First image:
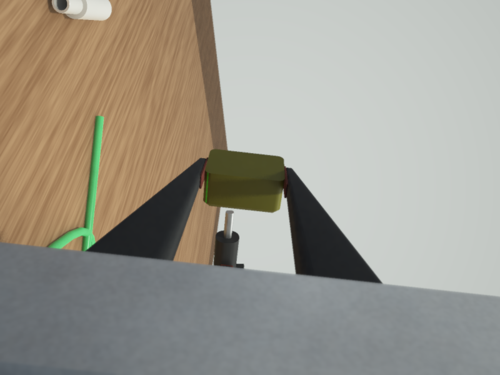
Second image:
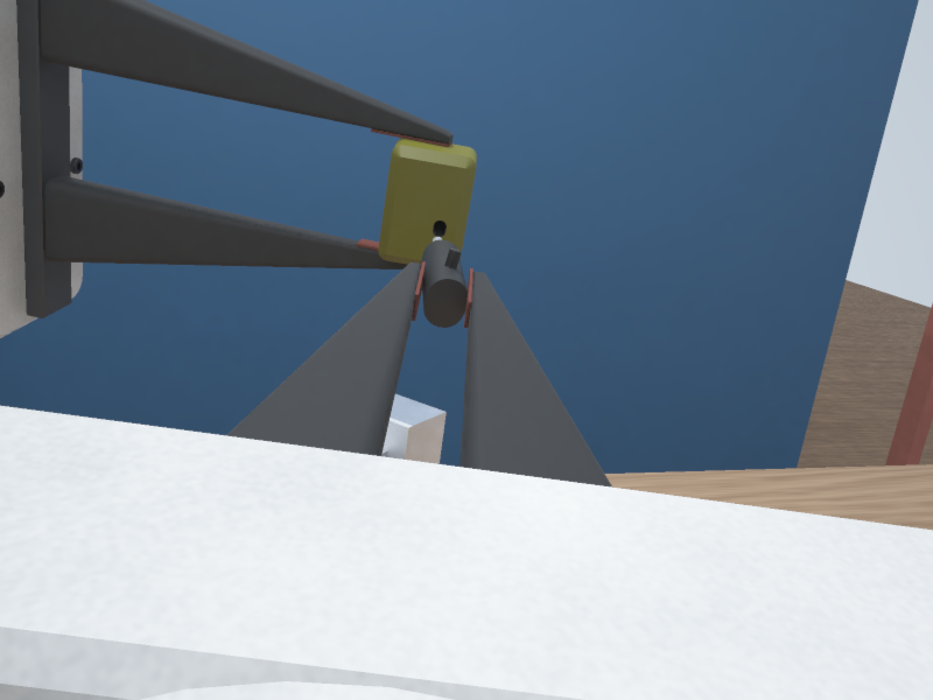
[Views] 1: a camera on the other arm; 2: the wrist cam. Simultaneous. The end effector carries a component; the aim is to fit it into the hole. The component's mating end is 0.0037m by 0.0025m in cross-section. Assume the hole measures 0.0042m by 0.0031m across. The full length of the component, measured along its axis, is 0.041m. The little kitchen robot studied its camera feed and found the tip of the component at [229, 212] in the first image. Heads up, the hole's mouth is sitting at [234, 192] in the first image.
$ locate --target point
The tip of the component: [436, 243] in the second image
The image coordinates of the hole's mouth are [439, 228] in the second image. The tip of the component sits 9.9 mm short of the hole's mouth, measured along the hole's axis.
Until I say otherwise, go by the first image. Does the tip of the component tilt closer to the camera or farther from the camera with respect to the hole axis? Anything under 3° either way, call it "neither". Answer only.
Closer
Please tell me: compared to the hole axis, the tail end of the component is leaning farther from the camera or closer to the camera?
Farther
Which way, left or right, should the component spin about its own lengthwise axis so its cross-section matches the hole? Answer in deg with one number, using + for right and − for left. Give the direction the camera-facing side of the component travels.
-7
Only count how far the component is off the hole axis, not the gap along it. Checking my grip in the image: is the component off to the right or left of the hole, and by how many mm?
Left, 1 mm
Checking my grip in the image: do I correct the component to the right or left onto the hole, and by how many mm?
Right, 1 mm
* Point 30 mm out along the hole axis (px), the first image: [228, 249]
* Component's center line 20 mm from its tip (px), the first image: [226, 246]
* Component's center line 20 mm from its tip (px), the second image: [440, 270]
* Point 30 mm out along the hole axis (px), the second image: [432, 264]
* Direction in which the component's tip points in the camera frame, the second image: [-0.08, -0.41, 0.91]
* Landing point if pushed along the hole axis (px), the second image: [439, 232]
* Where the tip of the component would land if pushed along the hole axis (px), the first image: [231, 192]
